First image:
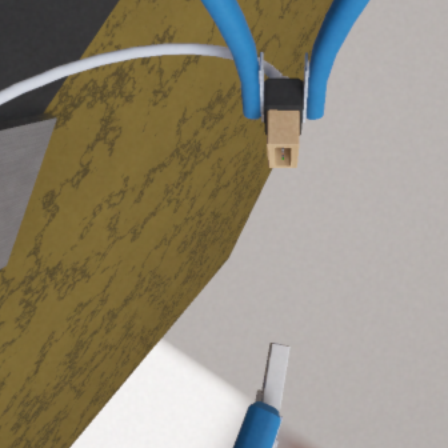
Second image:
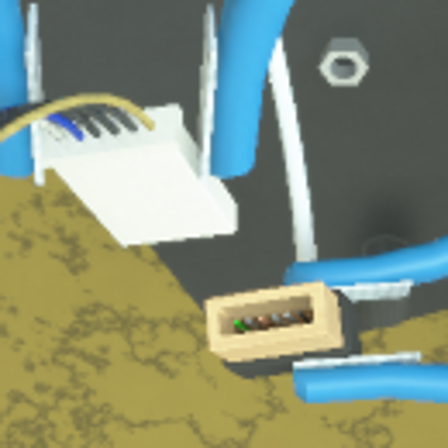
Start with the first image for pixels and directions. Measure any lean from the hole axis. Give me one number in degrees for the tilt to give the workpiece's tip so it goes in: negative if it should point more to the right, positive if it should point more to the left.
+10°
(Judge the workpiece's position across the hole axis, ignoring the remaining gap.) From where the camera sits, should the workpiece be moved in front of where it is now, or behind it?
behind
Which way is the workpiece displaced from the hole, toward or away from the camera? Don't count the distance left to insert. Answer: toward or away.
toward
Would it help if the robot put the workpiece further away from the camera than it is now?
Yes
